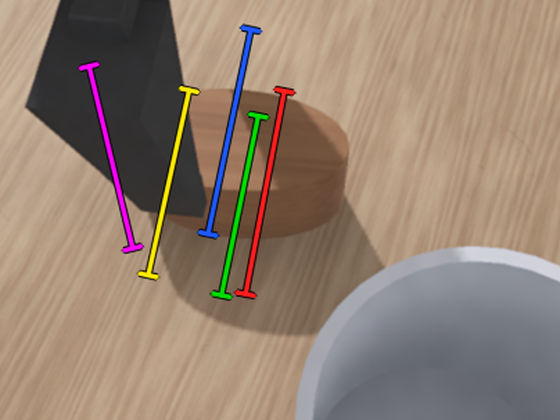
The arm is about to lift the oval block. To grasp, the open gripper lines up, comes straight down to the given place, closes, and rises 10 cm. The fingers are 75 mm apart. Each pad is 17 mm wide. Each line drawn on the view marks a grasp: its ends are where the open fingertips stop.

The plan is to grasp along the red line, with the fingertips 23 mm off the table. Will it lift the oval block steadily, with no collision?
Yes.
